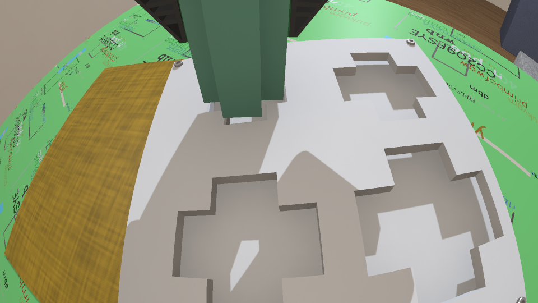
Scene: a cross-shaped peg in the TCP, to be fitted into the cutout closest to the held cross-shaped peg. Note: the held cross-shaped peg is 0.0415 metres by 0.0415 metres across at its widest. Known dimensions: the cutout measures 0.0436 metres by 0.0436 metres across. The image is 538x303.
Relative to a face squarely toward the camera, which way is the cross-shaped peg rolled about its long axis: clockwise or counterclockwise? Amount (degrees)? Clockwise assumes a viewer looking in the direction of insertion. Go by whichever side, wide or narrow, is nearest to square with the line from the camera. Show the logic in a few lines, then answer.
Across its tip, its midline runs from (206, 90) to (281, 87)
Square to the camera, that would run from (206, 93) to (281, 85)
So it's rolled about 6° clockwise
Answer: Clockwise, 6°
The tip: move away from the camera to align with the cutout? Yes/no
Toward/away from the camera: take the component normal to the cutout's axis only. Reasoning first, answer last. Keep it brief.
Tip at (243, 88), cutout at (246, 92)
Gap along the axis ≈ 7.6 mm
Pushed straight in, it lands at (246, 98)
Its miss has a component of 5.6 px towards the camera
Scale that way ≈ 1.16 px/mm
Offset = 5.6 / 1.16 = 4.8 mm
Answer: Yes
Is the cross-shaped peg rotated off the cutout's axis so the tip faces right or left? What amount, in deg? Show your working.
Tip at (243, 88)
50 mm back along its center line: (236, 2)
If it were straight, that would be at (220, 4)
The difference has a component of 16.0 px right
At about 2.43 px/mm, that's 16.0 / 2.43 = 6.6 mm
Its tail end leans asin(6.6 / 50) = 8° that way, so its tip points left
Answer: Left, 8°
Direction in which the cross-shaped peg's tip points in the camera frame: [0.00, 0.53, 0.85]
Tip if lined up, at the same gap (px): (243, 83)
